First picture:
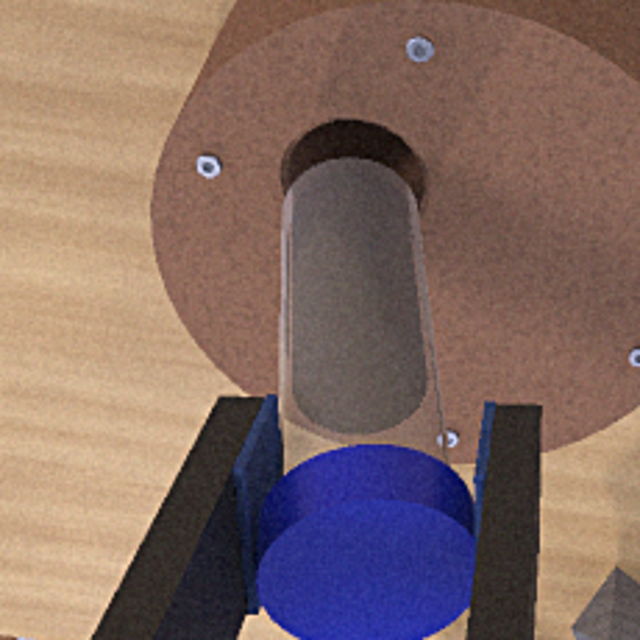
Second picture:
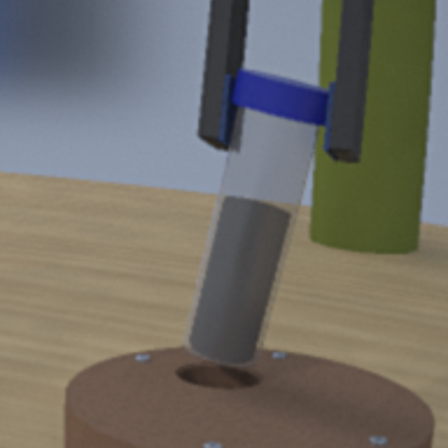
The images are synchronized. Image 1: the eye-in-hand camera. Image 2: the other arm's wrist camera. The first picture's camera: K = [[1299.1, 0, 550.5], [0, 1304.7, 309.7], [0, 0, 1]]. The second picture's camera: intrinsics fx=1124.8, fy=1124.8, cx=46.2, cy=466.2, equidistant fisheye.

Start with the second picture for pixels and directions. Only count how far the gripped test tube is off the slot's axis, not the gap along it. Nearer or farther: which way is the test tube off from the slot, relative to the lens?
Nearer
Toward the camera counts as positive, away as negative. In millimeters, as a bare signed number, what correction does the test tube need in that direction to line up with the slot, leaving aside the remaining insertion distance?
-1
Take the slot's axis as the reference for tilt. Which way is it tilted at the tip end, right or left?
left
